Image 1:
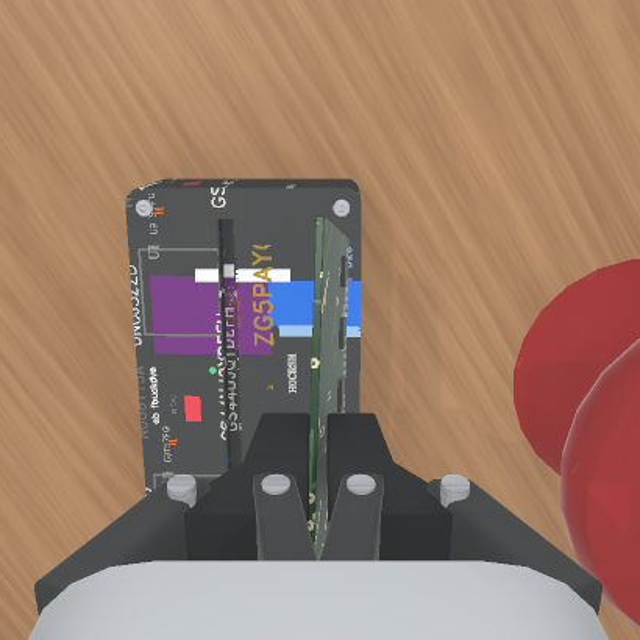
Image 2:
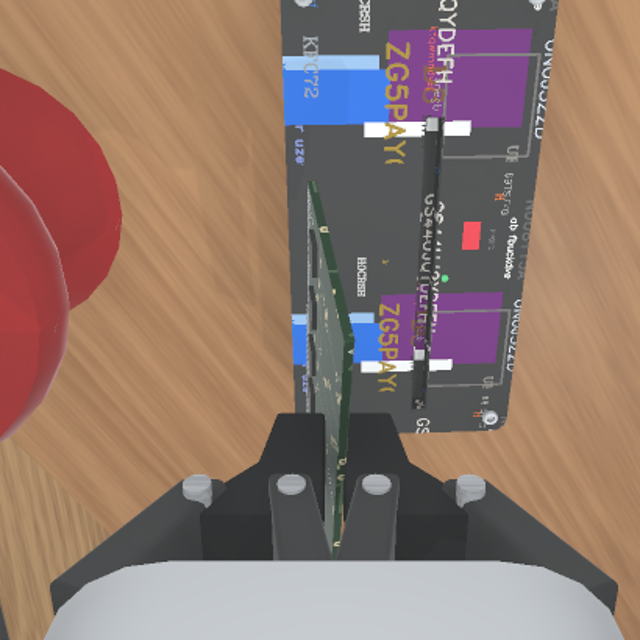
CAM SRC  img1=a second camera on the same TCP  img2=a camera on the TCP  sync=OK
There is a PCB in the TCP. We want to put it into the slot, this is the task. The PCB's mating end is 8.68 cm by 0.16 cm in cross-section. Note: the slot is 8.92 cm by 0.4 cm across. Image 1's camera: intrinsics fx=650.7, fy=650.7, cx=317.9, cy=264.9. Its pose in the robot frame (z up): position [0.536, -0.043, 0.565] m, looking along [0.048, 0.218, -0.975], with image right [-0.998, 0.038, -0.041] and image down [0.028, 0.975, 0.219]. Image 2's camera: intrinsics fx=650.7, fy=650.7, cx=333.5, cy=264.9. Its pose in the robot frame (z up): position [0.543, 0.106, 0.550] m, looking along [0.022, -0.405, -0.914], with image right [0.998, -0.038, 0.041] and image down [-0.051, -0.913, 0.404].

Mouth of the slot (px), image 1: (230,370)
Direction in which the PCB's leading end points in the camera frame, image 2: [-0.15, -0.64, 0.76]
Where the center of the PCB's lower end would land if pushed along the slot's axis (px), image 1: (341,369)
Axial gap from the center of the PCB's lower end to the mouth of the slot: 29.4 mm
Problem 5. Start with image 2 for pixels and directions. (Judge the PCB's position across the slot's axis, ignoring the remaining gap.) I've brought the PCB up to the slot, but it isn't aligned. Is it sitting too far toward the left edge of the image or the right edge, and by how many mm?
The left edge, 32.1 mm
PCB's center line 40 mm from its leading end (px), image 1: (315,448)
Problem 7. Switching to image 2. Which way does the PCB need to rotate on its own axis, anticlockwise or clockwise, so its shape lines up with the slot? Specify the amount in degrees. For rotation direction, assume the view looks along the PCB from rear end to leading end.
0 degrees
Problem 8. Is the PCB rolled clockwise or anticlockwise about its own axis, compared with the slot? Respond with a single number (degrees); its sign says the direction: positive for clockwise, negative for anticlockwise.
0
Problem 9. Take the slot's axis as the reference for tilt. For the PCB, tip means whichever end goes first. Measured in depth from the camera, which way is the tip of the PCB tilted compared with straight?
Toward the camera
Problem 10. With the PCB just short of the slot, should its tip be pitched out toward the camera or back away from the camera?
Back away from the camera
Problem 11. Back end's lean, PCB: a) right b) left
a
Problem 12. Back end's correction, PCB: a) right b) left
b
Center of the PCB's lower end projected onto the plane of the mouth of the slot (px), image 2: (309,282)
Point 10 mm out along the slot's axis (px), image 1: (224,383)
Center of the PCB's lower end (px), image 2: (310,335)
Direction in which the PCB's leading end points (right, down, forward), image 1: [0.15, 0.06, 0.99]
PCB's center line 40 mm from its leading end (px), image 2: (336,486)
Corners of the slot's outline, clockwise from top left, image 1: (218,219), (232,219), (242,505), (229,505)
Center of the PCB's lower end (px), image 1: (341,413)
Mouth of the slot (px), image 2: (426,278)
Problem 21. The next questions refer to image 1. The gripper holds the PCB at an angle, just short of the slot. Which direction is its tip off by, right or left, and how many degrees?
Right, 10 degrees
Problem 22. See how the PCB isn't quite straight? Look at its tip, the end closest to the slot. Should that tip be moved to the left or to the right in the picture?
Left
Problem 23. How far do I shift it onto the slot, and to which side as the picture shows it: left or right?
31.6 mm to the left
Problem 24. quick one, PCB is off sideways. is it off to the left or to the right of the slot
to the right
